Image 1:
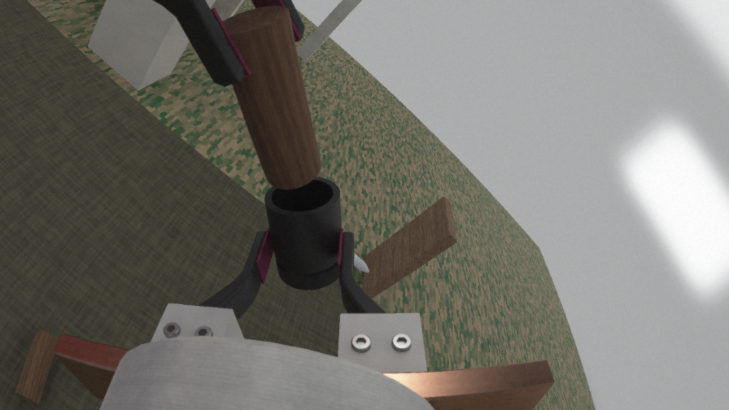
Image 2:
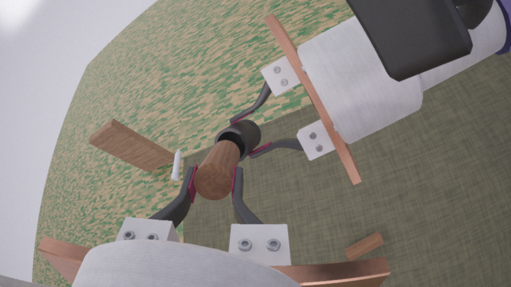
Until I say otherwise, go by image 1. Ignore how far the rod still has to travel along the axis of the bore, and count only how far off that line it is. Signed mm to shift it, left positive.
-1.7 mm
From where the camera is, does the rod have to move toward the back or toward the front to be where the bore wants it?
front
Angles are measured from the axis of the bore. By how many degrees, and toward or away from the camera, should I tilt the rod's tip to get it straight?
14.9 degrees, toward the camera.
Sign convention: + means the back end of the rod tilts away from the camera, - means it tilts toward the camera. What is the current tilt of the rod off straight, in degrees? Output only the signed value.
-14.9
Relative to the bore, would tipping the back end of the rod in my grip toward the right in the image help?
Yes
